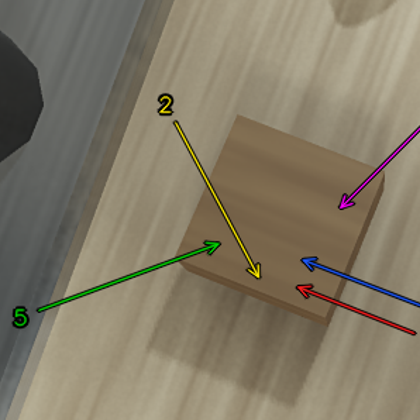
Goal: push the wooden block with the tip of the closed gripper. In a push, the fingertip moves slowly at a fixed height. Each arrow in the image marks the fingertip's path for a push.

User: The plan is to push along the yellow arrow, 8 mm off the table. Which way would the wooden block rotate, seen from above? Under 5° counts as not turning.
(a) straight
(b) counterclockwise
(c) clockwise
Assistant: b

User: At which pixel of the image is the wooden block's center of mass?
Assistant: (283, 222)

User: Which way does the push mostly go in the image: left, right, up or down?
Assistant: down

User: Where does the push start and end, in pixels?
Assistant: From (175, 122) to (258, 277)
